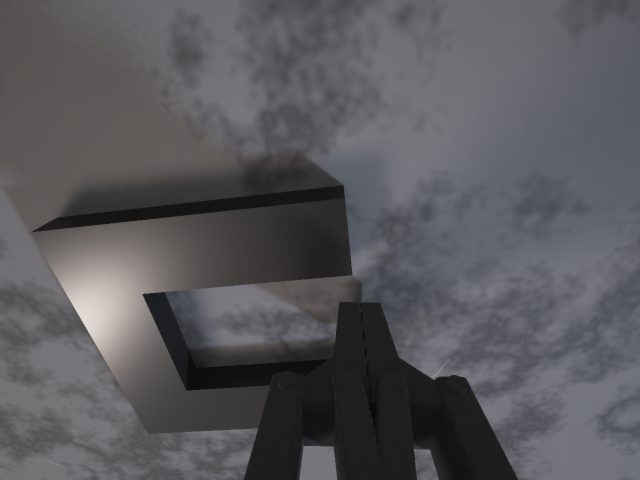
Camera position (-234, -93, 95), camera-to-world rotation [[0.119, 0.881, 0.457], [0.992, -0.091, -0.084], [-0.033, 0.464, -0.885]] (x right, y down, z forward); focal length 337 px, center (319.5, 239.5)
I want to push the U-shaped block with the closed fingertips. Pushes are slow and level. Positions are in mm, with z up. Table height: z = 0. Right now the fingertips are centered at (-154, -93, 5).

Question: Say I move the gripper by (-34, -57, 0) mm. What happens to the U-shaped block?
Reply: It slides, and turns counterclockwise by about 25° (seen from above).

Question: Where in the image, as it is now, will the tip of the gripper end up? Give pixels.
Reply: (166, 251)

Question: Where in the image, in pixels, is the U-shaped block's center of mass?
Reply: (210, 332)
